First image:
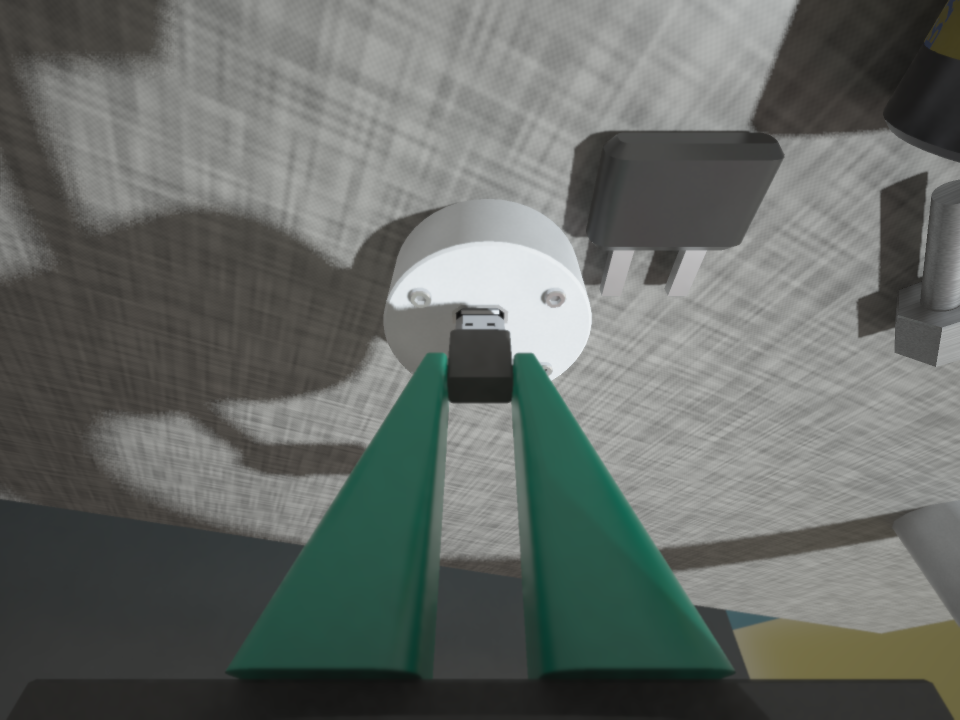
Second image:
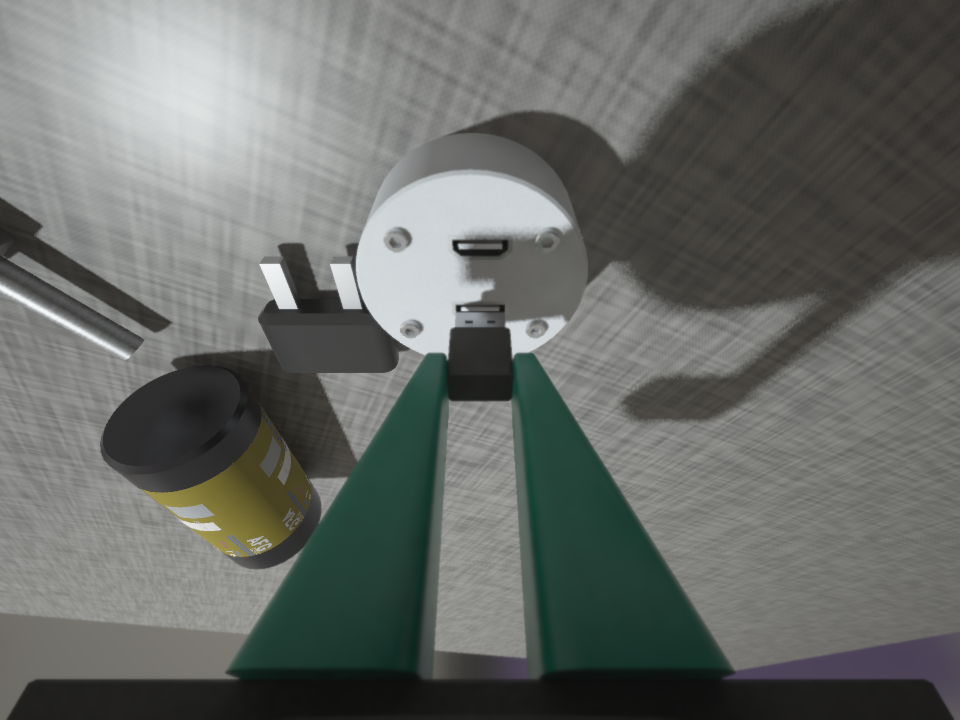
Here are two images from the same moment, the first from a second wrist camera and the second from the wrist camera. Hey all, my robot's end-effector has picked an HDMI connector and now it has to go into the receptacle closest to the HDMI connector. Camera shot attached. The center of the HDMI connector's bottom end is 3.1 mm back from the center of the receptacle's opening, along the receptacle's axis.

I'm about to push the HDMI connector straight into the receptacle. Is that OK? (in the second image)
Yes. It's lined up and straight, so push it straight in.

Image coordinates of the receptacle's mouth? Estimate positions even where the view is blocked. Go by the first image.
(480, 314)

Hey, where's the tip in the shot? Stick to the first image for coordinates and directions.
(480, 320)

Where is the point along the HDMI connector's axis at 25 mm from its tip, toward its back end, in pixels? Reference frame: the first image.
(480, 386)

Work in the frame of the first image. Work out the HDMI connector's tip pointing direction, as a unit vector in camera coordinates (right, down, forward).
[0.00, -0.72, 0.70]

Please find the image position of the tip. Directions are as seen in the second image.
(480, 318)

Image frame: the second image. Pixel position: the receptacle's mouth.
(480, 311)

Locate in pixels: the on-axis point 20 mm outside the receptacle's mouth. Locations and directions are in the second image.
(480, 360)

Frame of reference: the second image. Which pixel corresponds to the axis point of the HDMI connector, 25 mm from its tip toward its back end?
(480, 384)

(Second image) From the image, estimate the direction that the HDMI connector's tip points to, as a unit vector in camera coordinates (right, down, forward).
[0.00, -0.72, 0.69]

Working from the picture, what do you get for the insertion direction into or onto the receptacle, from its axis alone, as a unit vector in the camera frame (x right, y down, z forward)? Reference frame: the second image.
[0.00, -0.72, 0.69]

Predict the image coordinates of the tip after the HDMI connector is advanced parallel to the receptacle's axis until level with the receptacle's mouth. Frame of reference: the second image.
(480, 311)

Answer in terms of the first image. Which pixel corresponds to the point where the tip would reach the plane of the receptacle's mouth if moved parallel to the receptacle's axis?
(480, 313)
